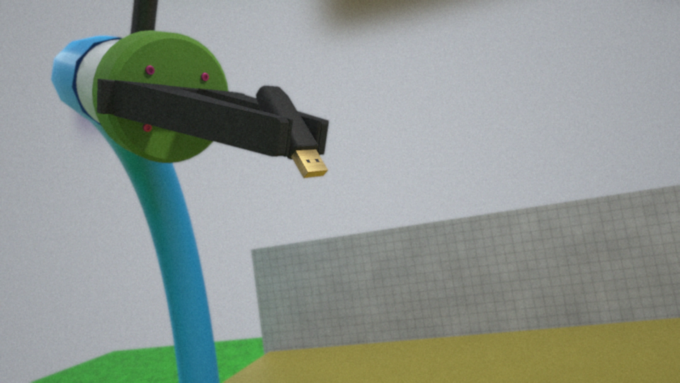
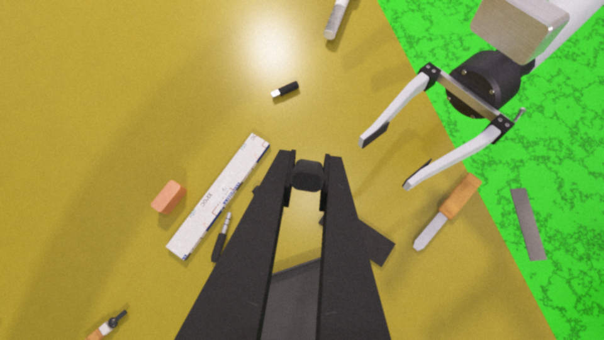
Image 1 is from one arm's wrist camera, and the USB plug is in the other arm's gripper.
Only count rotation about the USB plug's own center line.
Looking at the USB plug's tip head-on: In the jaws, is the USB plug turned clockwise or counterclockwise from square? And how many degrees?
counterclockwise, 2°
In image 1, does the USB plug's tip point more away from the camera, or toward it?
toward
